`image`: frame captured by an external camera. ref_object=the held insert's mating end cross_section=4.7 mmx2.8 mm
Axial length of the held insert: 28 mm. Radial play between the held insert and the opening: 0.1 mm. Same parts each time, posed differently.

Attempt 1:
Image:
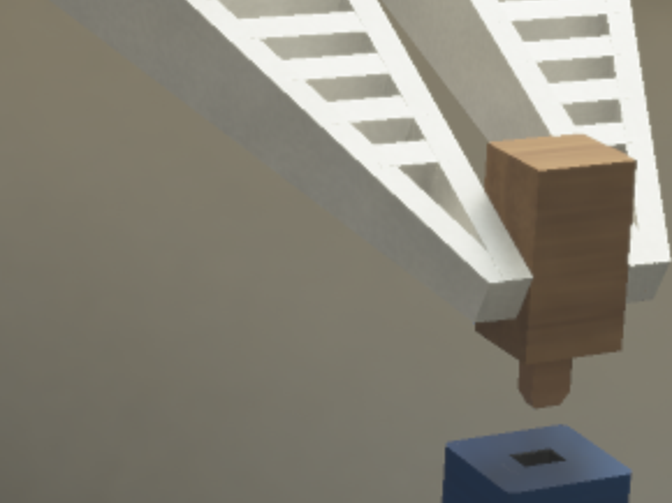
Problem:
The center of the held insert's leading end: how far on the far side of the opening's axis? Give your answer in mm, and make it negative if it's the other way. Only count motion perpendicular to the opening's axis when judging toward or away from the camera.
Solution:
0.0
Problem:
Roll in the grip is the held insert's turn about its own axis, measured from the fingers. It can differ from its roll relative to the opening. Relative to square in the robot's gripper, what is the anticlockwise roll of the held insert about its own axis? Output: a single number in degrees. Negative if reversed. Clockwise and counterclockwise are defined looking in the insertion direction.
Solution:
0

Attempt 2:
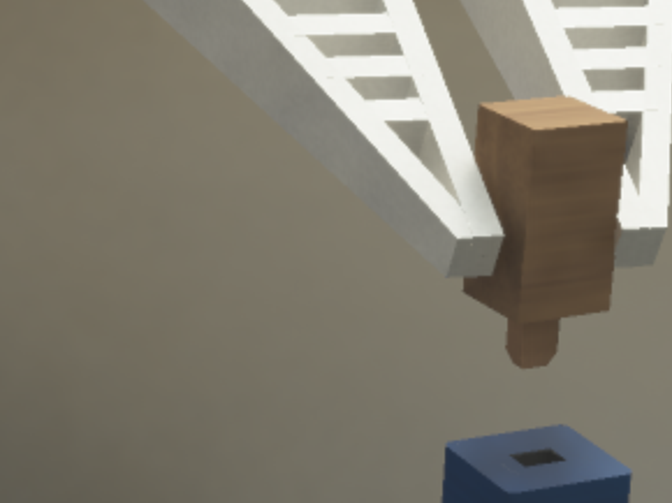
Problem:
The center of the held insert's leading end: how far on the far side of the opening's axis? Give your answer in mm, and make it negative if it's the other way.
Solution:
+2.4
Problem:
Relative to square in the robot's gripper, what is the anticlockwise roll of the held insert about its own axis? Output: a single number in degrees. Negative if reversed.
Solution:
+13

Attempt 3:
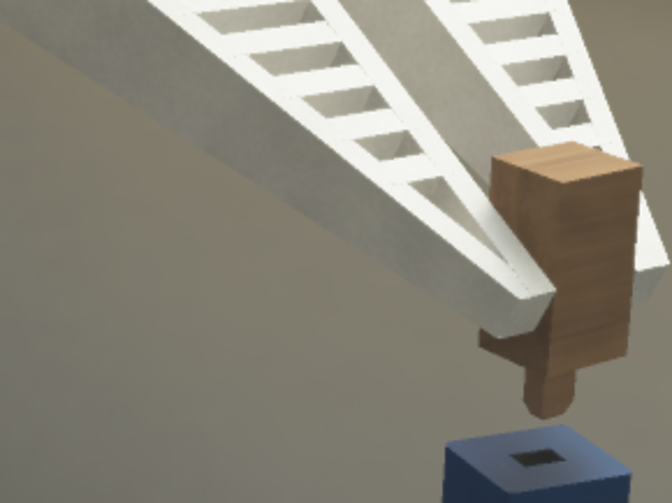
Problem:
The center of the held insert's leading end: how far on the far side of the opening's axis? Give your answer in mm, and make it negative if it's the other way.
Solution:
-1.0
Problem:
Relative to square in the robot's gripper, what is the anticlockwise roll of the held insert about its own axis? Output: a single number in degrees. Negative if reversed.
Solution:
0

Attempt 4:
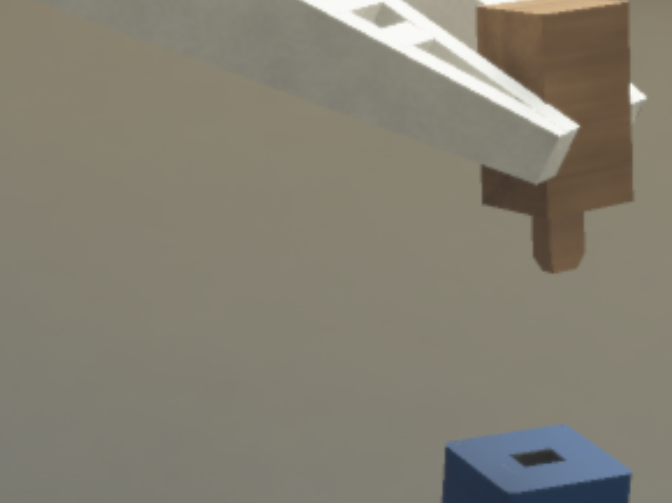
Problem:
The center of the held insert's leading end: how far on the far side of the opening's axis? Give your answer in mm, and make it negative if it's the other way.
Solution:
-0.9
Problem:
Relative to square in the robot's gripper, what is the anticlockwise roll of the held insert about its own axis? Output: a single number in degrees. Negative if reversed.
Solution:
-26

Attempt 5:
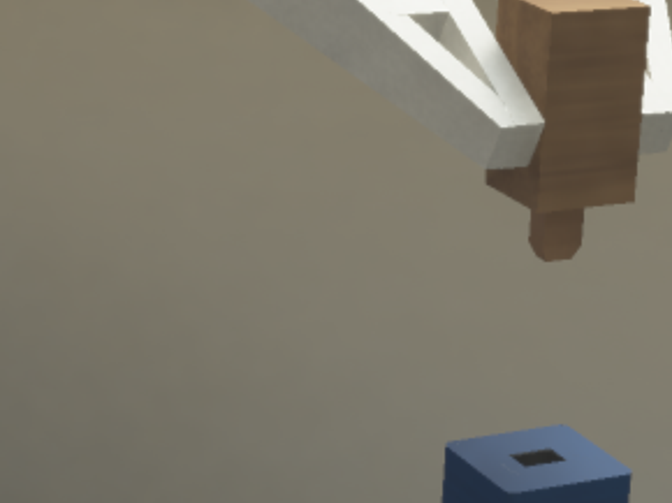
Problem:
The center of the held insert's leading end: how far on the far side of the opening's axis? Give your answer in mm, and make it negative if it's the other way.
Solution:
0.0
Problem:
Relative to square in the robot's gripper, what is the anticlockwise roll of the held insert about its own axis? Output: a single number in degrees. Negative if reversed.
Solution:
0

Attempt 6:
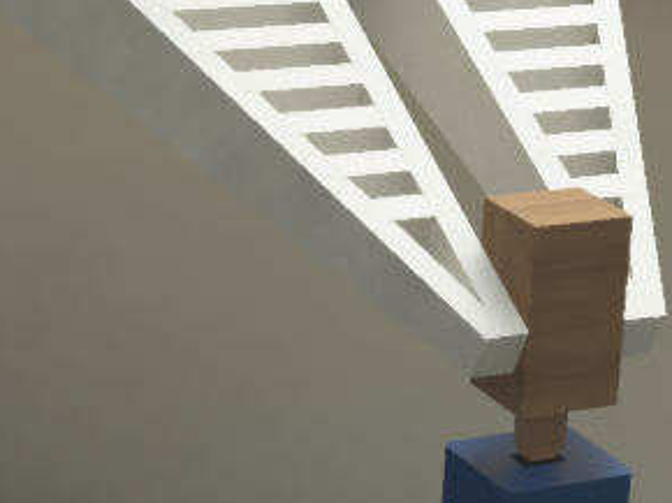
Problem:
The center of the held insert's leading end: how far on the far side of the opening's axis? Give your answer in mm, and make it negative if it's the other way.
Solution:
0.0
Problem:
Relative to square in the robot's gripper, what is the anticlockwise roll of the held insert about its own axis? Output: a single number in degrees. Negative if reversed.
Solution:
0

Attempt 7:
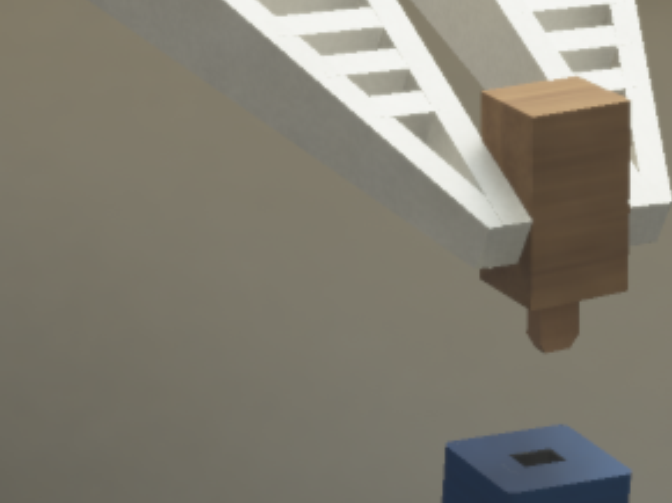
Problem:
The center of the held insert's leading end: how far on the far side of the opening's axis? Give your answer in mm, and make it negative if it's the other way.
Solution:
+1.6
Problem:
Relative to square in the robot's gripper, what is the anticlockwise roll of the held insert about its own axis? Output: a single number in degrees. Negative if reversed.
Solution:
0

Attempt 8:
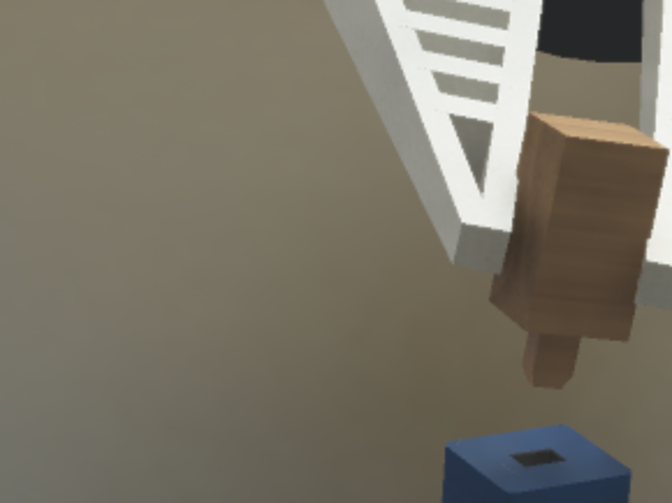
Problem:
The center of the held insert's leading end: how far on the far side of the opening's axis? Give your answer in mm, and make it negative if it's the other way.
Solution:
-0.1
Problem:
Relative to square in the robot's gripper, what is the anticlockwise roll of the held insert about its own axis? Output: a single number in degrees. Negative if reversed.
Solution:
+22
